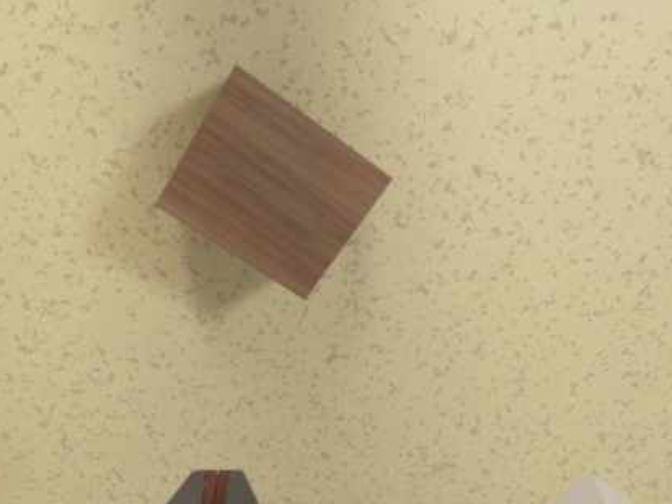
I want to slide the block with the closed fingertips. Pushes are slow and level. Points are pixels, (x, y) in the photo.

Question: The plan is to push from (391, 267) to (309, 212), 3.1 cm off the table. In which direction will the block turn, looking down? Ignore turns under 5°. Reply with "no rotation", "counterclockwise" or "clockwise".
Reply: no rotation
